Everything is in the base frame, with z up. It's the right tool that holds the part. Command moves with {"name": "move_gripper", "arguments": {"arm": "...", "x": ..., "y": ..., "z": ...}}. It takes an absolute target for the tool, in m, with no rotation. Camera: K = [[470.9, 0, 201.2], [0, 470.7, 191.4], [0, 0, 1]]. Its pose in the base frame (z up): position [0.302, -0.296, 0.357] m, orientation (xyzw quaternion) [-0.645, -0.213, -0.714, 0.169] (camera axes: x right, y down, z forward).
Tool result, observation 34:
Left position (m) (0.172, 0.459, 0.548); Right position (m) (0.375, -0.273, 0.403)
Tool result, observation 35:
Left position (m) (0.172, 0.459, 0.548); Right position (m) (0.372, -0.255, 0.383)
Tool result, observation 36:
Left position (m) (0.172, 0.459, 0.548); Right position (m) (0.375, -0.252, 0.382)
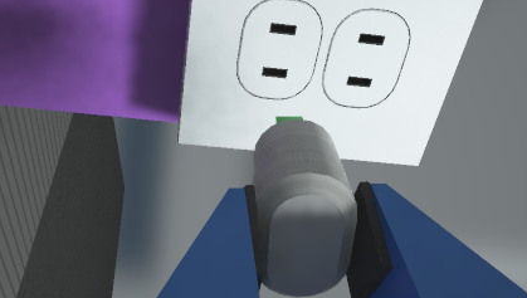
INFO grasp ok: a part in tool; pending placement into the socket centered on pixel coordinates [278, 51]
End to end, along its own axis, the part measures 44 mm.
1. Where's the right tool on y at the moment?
-0.252 m
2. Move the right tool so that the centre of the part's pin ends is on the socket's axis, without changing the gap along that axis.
{"name": "move_gripper", "arguments": {"arm": "right", "x": 0.362, "y": -0.245, "z": 0.383}}
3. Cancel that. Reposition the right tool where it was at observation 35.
{"name": "move_gripper", "arguments": {"arm": "right", "x": 0.372, "y": -0.255, "z": 0.383}}
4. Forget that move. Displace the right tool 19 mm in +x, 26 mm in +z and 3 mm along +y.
{"name": "move_gripper", "arguments": {"arm": "right", "x": 0.394, "y": -0.249, "z": 0.408}}
